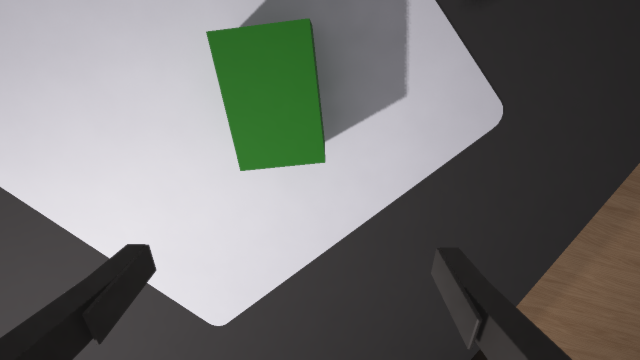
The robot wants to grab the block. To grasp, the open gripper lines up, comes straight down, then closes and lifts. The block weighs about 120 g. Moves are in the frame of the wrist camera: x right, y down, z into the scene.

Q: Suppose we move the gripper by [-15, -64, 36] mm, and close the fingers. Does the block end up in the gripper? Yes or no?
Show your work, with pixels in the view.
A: Open fingertips: [165, 105] and [372, 107]
Their height above the table: 48 mm
Way in: clear.
Between the pads: nothing. They close 9 mm short of it.
Answer: No
